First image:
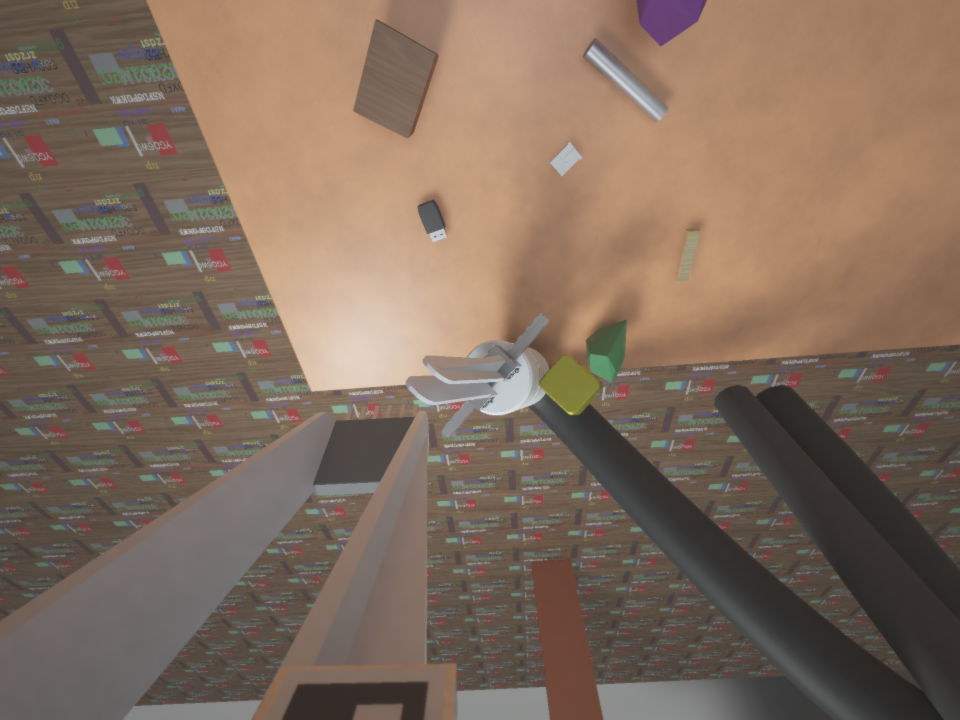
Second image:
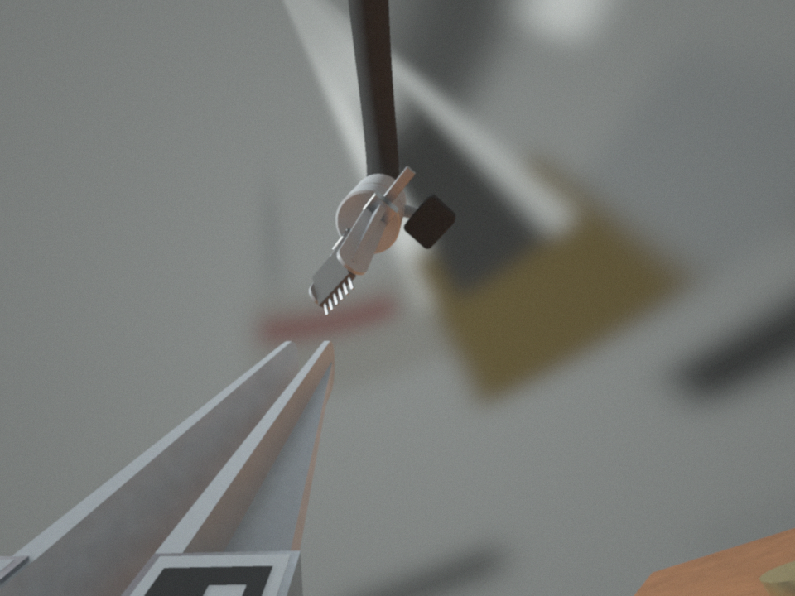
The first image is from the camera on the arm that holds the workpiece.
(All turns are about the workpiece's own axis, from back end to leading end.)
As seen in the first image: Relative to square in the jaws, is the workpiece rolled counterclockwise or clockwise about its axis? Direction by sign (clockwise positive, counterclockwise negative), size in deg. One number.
-3

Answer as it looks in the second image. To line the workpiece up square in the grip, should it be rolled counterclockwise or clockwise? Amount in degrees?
Counterclockwise, 3°
